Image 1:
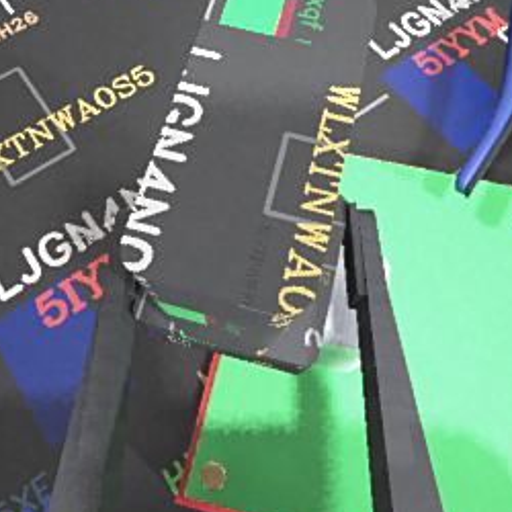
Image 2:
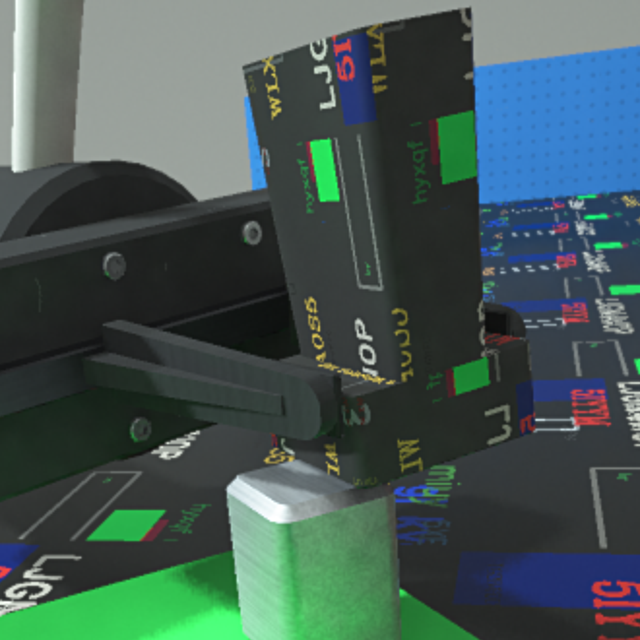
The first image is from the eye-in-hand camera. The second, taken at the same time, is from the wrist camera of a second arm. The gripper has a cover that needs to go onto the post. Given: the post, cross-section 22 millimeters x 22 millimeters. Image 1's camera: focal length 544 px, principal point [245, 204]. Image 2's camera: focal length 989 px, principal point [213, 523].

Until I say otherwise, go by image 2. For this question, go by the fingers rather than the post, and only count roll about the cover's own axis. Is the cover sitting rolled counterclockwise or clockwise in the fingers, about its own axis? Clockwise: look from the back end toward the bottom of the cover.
clockwise

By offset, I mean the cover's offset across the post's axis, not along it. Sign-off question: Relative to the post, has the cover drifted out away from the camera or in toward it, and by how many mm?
Out away from the camera, 11.3 mm

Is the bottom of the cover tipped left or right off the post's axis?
right

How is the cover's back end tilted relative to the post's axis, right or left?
left

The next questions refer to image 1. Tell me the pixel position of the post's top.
[334, 288]

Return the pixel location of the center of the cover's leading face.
[243, 275]

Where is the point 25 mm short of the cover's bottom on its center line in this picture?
[248, 235]

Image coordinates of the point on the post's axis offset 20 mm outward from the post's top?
[348, 254]

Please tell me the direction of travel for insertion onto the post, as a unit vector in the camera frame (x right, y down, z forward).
[0.02, 0.44, 0.90]

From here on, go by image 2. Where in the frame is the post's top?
[307, 477]

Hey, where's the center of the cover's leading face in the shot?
[397, 438]

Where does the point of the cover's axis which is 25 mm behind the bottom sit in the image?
[378, 291]

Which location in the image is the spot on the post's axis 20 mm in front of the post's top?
[297, 356]

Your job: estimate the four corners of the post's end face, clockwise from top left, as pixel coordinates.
[233, 475], [328, 451], [385, 479], [283, 507]

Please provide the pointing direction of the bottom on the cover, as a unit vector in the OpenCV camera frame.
[0.19, 0.91, 0.37]

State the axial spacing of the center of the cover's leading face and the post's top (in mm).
1.8

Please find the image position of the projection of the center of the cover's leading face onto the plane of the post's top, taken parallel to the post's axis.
[397, 448]

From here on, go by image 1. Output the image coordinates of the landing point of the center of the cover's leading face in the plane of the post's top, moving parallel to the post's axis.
[243, 278]
